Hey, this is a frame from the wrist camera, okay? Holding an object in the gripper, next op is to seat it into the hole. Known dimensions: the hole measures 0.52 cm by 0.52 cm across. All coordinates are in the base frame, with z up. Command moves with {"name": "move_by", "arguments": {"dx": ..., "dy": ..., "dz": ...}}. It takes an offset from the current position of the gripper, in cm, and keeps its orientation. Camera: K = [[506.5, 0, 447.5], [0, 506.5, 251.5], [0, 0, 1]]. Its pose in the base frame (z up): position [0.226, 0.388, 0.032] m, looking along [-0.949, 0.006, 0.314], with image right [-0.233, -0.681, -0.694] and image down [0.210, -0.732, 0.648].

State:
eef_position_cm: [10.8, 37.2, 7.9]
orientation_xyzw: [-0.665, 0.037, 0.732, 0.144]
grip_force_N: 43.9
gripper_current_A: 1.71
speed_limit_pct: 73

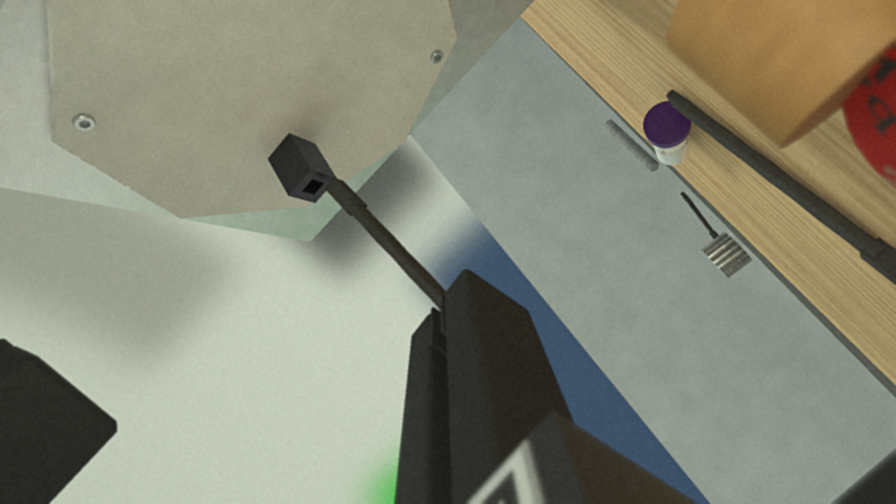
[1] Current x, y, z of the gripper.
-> [10.8, 37.2, 7.9]
